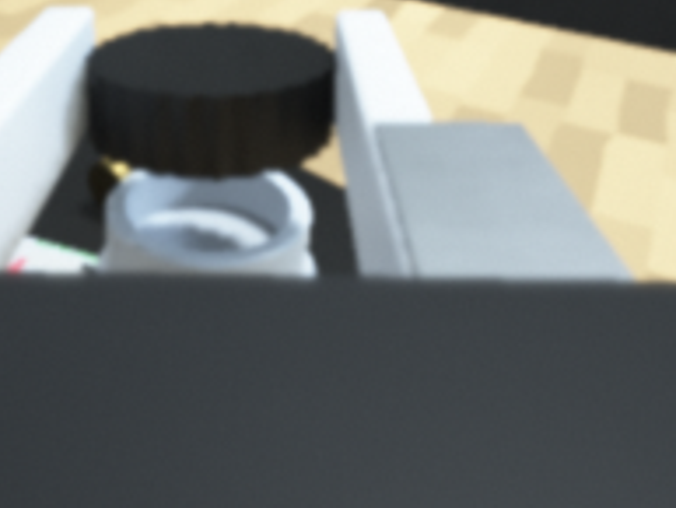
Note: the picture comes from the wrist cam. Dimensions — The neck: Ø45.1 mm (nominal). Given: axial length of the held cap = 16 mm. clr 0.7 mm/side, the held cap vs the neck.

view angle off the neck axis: 58°
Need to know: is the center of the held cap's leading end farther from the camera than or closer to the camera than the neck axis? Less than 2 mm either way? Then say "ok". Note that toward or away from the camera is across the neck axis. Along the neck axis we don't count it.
closer
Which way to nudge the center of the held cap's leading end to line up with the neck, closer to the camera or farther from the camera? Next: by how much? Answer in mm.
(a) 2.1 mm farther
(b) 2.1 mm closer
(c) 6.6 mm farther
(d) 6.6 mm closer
c
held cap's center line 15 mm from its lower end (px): [212, 59]
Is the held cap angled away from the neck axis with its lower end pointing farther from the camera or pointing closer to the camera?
closer
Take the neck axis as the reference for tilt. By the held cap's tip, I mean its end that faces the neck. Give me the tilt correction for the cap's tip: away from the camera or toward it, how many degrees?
Away from the camera, 5°
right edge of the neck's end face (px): [305, 206]
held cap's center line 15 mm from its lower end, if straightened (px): [215, 61]
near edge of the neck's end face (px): [206, 261]
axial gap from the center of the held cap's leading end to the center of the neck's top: 21.9 mm
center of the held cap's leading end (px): [212, 128]
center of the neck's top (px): [209, 203]
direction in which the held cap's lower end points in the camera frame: [-0.01, 0.96, 0.28]
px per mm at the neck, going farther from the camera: 2.4
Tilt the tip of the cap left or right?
Left
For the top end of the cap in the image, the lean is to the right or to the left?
left
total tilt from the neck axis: 6°
